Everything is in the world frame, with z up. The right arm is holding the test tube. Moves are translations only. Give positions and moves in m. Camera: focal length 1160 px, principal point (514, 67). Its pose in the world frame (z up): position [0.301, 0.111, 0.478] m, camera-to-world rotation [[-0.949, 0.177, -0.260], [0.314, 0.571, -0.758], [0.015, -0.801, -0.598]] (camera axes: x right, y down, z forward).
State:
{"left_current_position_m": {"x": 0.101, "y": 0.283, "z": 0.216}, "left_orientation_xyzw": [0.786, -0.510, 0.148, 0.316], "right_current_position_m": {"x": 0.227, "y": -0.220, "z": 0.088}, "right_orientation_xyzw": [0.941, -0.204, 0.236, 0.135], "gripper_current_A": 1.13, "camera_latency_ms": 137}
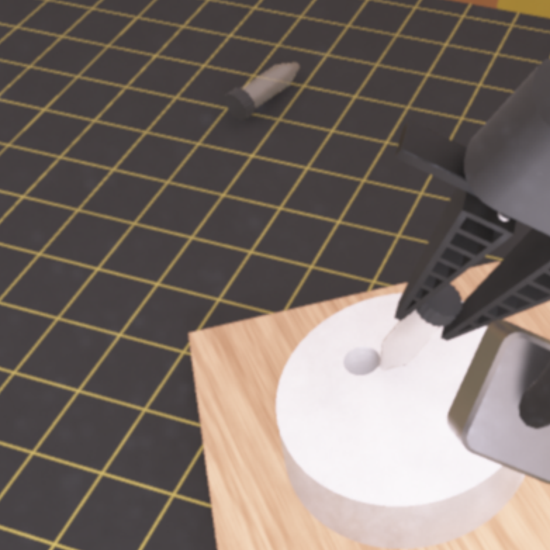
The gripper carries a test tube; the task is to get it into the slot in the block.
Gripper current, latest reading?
1.13 A
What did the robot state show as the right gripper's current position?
{"x": 0.227, "y": -0.220, "z": 0.088}
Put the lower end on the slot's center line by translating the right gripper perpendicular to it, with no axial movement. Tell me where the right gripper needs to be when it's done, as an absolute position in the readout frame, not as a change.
{"x": 0.235, "y": -0.227, "z": 0.088}
